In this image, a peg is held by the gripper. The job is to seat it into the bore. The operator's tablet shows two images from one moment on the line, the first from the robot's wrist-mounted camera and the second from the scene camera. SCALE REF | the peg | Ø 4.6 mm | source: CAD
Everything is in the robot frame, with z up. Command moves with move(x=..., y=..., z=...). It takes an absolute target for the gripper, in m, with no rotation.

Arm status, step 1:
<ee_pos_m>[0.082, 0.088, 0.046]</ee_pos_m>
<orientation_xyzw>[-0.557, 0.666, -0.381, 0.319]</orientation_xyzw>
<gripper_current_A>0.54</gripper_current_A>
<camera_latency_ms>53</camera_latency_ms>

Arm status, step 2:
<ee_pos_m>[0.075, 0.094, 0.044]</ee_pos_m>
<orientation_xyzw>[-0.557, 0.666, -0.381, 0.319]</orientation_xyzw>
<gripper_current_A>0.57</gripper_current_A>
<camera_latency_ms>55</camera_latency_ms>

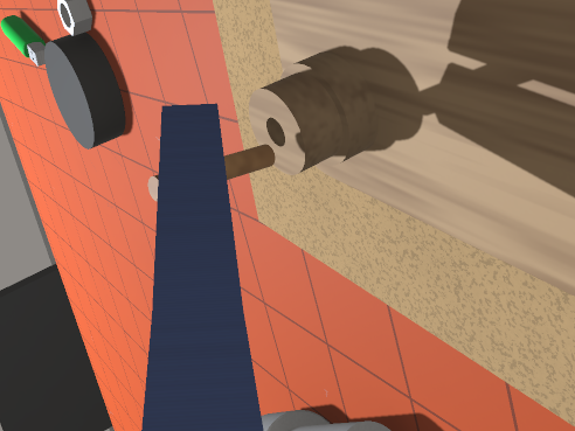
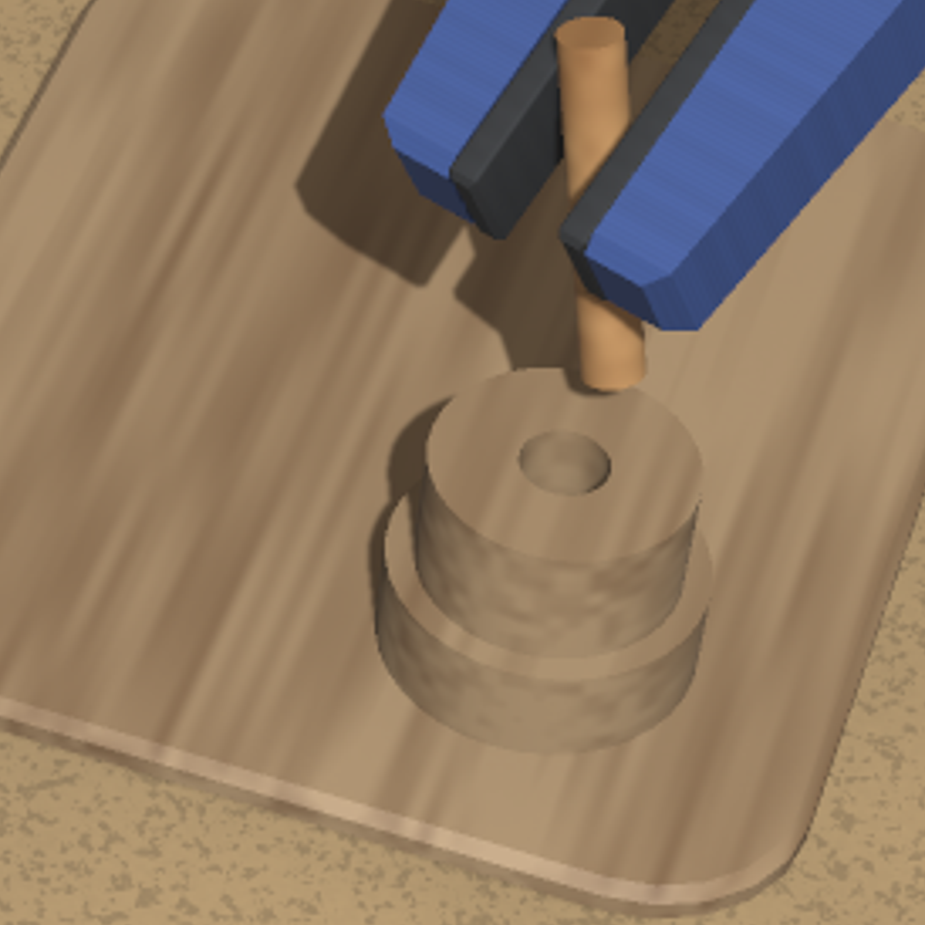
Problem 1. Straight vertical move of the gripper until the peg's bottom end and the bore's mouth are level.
move(x=0.075, y=0.094, z=0.038)
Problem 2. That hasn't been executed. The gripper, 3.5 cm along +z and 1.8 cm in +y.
move(x=0.075, y=0.112, z=0.079)
